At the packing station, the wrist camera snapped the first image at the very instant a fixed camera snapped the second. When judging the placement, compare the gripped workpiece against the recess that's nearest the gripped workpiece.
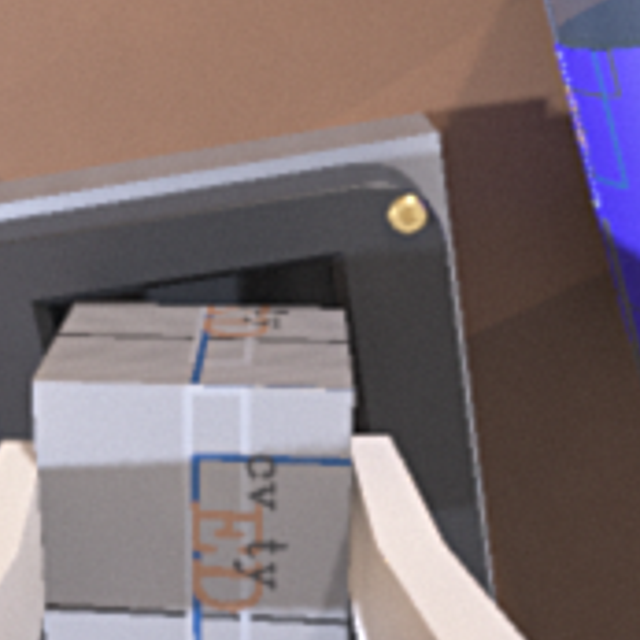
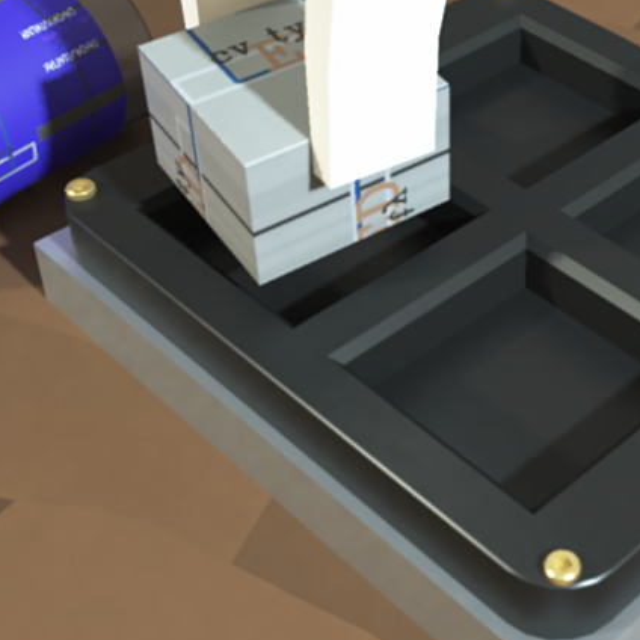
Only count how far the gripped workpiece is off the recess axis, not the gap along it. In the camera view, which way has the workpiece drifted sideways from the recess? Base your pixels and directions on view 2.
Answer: To the left

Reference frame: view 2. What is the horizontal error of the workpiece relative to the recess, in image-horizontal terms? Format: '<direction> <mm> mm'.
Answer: left 1.6 mm

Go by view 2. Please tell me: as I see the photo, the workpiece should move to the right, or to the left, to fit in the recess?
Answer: To the right

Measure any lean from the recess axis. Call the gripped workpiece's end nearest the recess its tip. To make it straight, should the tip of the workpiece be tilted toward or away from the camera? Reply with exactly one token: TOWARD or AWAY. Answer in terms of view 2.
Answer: TOWARD

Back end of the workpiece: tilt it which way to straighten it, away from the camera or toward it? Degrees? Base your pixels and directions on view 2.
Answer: Away from the camera, 4.5°

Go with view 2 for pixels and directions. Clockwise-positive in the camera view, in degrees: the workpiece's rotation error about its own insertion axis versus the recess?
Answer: 9.2°

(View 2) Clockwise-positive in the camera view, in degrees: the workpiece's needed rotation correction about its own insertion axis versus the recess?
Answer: -9.2°

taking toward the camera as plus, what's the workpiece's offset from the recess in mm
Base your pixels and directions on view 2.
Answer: +1.2 mm

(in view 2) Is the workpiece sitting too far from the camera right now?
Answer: No
